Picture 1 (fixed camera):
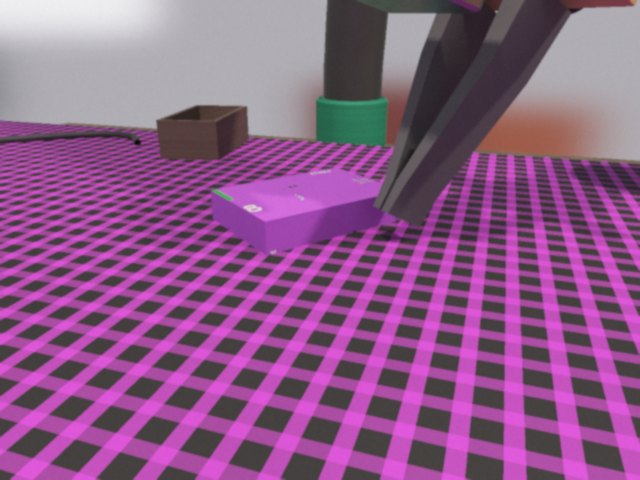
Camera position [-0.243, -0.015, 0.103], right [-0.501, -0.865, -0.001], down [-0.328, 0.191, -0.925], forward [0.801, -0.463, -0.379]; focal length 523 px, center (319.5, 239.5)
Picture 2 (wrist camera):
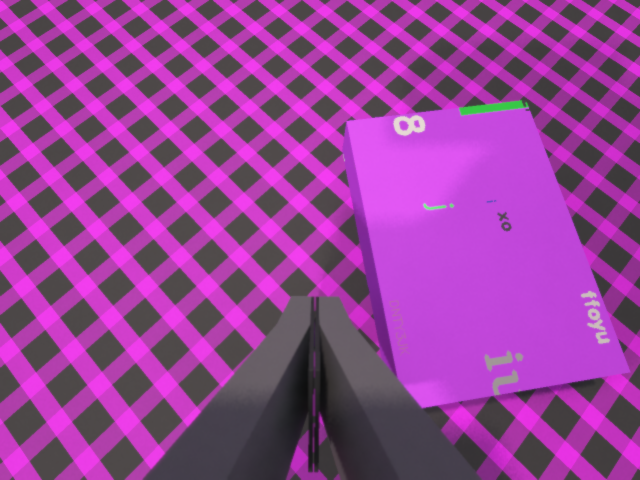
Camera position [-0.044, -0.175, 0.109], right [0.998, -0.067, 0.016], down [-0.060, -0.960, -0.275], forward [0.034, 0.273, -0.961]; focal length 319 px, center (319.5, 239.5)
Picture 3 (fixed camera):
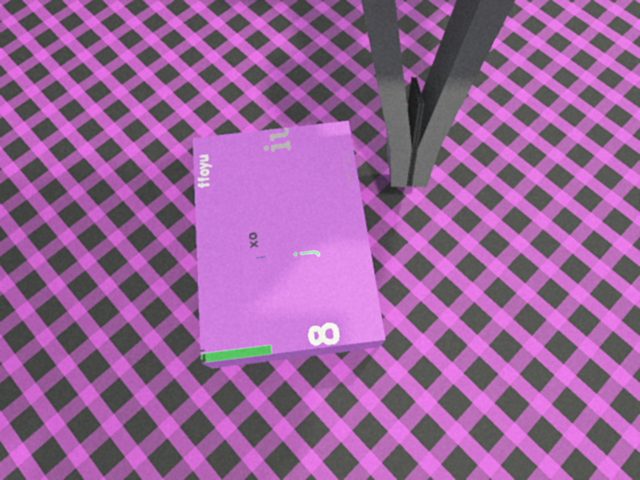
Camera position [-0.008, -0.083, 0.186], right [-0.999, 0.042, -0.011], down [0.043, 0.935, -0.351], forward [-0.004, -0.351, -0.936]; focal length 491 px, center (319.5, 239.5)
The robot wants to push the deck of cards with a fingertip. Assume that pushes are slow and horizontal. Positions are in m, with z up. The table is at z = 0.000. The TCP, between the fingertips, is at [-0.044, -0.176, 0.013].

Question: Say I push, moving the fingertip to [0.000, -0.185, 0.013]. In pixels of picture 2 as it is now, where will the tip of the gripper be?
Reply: [471, 356]

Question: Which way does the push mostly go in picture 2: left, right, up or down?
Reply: right

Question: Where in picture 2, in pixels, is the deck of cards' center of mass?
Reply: [460, 241]

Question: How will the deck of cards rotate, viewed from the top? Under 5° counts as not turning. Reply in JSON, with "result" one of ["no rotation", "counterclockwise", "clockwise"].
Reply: {"result": "counterclockwise"}

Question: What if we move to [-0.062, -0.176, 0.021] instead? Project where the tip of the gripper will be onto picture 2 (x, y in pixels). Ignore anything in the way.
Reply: [246, 337]

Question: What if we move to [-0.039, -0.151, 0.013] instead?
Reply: [325, 247]

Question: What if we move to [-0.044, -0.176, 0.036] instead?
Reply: [314, 333]

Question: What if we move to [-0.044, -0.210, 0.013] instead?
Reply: [322, 468]
